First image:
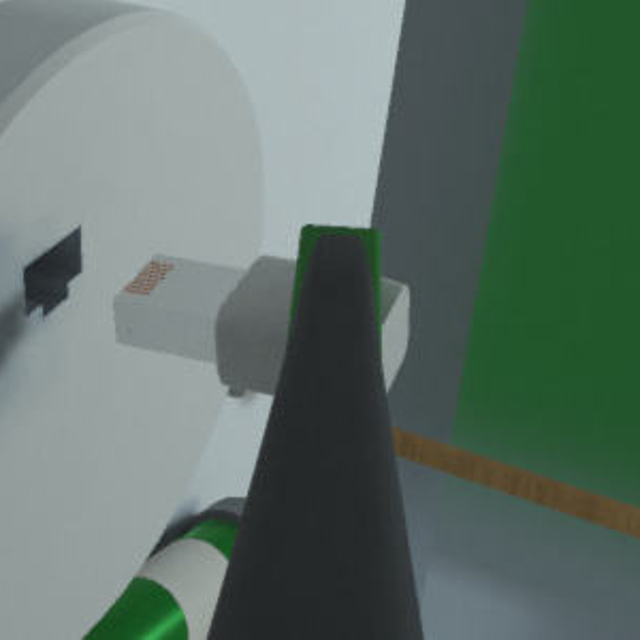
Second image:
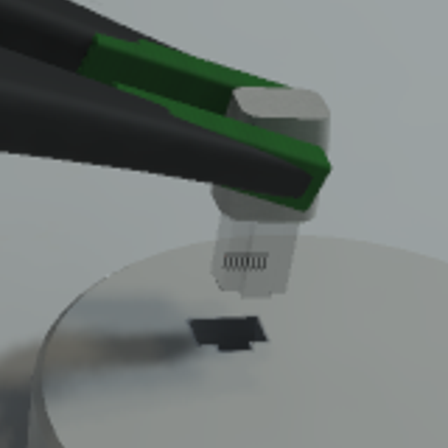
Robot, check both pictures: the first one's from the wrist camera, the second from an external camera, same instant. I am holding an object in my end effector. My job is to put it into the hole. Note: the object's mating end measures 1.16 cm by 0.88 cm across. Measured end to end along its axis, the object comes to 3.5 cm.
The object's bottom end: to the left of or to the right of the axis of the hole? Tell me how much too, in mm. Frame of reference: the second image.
2.5 mm right

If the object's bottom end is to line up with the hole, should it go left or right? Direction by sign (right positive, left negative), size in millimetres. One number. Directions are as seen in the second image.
-2.5

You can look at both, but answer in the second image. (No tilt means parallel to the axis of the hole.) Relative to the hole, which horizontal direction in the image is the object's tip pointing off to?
Left

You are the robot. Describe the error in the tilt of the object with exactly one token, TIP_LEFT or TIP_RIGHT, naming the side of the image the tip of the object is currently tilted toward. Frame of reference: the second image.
TIP_LEFT

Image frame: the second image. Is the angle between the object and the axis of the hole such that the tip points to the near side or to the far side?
near side

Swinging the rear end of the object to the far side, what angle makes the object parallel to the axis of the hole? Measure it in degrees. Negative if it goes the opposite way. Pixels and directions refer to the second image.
-5
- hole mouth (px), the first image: (53, 270)
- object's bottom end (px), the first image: (135, 296)
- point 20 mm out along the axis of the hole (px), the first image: (185, 311)
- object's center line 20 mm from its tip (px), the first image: (278, 324)
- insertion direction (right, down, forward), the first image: [-0.91, -0.19, 0.37]
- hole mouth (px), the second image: (227, 330)
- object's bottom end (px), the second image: (248, 282)
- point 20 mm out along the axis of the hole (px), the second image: (238, 234)
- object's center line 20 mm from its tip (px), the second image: (267, 179)
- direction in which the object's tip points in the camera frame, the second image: [-0.09, 0.90, 0.44]
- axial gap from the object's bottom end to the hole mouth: 11.3 mm
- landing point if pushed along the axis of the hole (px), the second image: (241, 336)
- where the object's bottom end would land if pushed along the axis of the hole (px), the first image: (63, 274)

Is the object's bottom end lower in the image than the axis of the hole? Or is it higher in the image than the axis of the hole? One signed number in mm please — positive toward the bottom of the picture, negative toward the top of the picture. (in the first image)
0.1
